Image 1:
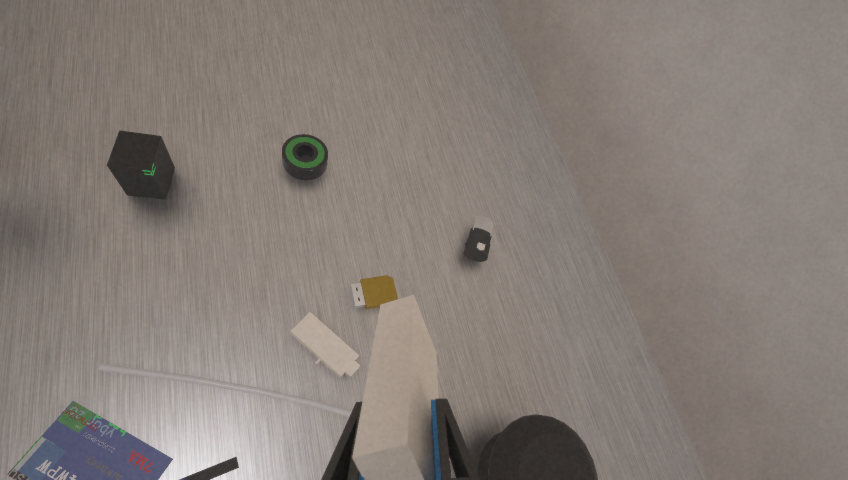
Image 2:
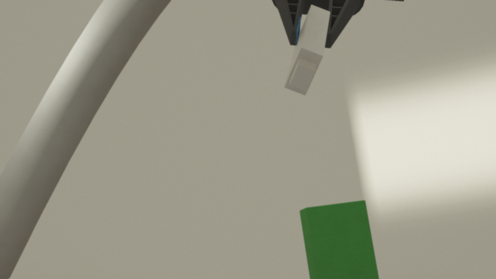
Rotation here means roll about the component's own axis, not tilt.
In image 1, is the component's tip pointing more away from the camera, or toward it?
Away

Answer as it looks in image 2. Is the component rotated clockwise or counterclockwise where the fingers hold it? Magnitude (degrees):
17° clockwise

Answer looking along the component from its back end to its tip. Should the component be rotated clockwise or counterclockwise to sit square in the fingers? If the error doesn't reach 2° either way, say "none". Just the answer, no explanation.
Clockwise

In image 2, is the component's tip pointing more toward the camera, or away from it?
Toward

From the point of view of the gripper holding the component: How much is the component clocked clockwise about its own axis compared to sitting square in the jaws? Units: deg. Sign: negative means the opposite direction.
-17

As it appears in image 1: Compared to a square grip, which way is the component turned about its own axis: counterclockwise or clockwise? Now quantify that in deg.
17° counterclockwise
